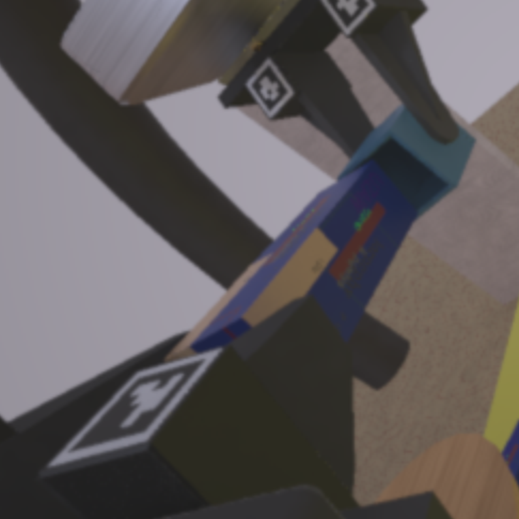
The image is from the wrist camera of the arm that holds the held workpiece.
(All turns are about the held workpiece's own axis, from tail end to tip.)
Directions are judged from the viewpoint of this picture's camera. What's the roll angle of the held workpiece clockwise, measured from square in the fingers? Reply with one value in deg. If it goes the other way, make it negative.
-11
